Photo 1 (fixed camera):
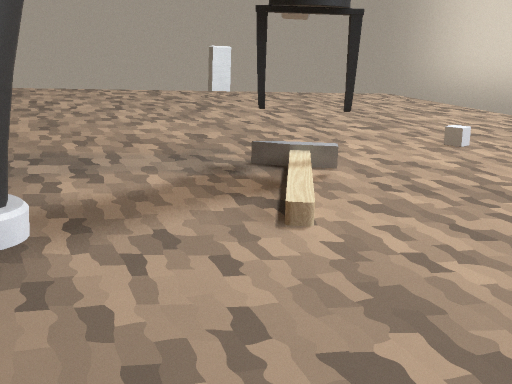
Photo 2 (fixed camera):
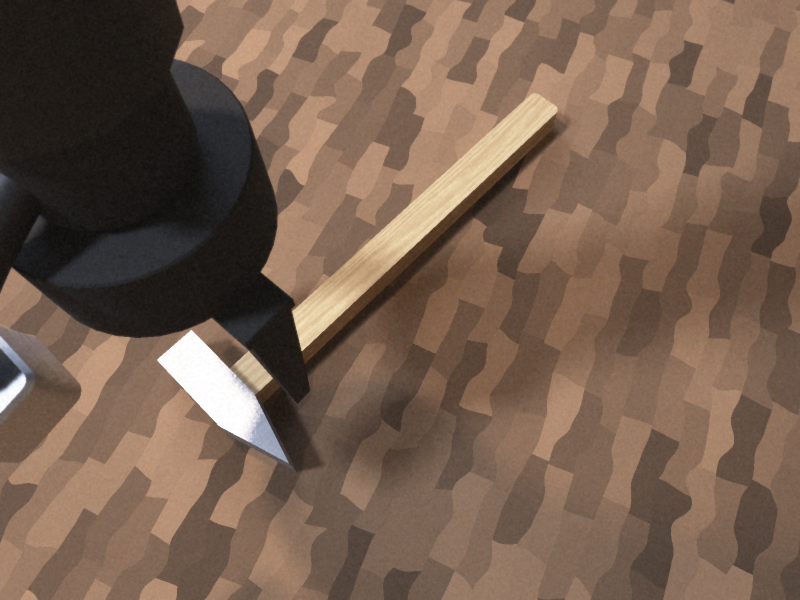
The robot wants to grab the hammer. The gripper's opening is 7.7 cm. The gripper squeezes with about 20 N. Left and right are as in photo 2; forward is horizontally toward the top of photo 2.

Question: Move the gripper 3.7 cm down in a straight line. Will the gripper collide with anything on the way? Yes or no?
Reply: No
